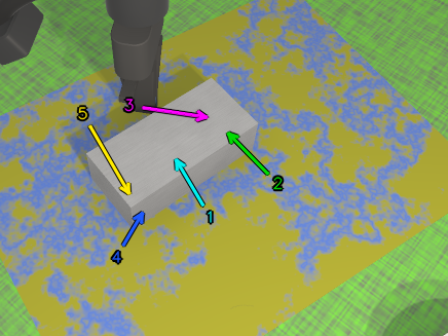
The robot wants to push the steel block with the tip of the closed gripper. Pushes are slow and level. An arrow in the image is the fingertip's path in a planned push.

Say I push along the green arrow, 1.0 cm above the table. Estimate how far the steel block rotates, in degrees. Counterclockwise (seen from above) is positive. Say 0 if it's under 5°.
22
